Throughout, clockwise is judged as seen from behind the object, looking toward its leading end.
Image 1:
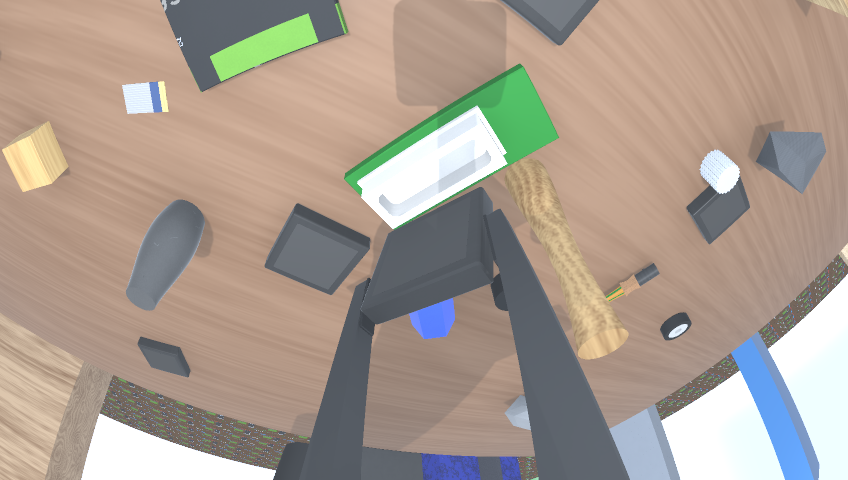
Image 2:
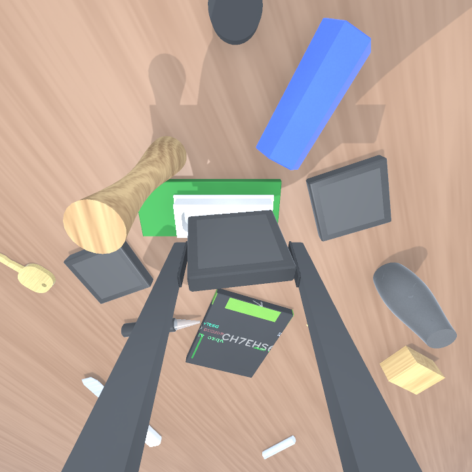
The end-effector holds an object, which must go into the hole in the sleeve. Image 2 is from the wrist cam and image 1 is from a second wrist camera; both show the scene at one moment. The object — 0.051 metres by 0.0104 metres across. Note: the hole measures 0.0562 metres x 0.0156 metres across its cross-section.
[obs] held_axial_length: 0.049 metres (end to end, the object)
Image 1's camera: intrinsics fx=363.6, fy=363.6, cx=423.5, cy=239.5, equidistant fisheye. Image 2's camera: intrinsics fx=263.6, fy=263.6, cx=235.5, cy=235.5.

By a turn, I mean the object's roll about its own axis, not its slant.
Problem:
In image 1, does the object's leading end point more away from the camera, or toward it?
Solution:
away
